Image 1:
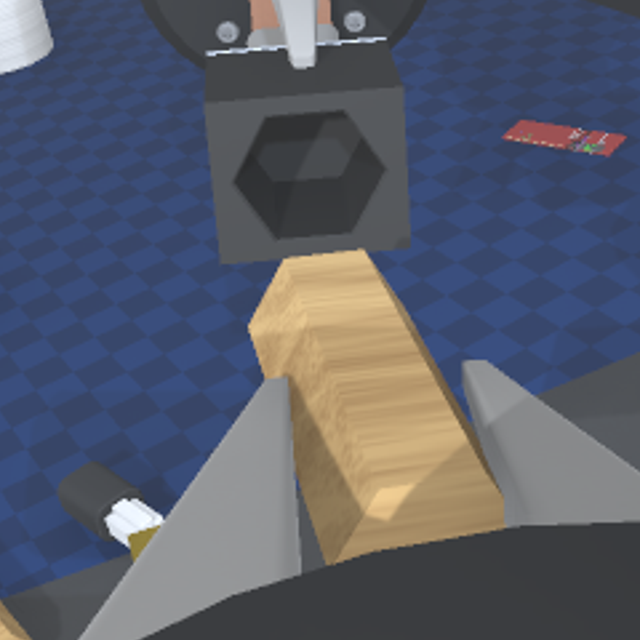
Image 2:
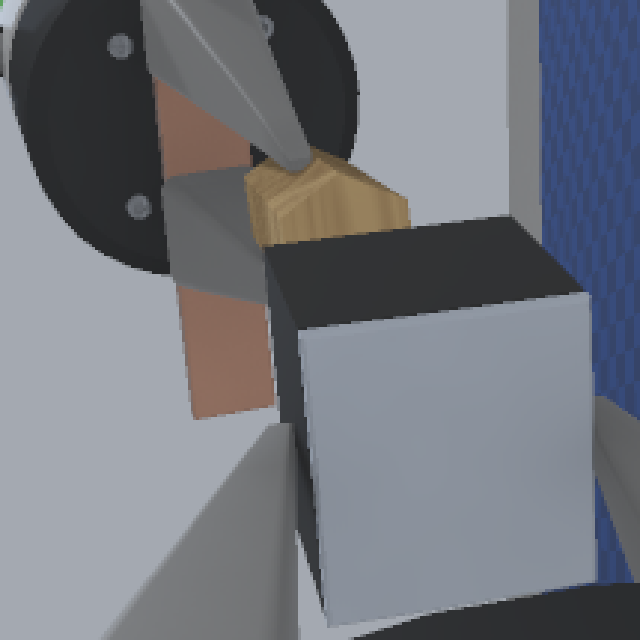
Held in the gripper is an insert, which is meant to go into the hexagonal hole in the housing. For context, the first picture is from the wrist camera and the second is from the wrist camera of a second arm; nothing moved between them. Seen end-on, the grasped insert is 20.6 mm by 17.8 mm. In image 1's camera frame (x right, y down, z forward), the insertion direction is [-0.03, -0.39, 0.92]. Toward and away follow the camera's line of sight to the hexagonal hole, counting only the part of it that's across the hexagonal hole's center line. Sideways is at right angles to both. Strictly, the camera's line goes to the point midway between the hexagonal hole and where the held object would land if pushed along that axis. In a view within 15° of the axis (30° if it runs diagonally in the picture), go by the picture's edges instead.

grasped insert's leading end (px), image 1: (326, 316)
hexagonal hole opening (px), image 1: (309, 177)
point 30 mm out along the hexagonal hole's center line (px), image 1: (320, 258)
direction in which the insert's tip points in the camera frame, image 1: [-0.17, -0.37, 0.91]
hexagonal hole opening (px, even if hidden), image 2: (397, 362)
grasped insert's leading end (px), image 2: (348, 246)
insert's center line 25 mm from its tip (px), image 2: (322, 220)
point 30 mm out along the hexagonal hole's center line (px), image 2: (351, 279)
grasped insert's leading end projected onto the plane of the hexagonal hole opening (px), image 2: (415, 358)
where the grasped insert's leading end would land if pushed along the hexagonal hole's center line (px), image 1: (310, 189)
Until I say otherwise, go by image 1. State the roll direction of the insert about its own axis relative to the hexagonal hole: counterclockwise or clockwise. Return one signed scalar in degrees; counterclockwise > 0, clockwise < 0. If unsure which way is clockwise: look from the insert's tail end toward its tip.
-2
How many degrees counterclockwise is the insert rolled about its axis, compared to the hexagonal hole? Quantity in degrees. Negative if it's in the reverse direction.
-2
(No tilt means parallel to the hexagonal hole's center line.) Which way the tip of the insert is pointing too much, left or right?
It points too much to the left.
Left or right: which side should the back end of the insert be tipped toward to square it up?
Left
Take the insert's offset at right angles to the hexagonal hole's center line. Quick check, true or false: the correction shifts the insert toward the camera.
True
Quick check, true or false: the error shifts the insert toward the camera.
False
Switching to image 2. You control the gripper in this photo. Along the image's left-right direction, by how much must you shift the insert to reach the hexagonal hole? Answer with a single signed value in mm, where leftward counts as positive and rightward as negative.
+1.9 mm
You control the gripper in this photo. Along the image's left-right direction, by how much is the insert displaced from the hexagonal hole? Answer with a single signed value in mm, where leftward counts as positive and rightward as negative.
-1.9 mm
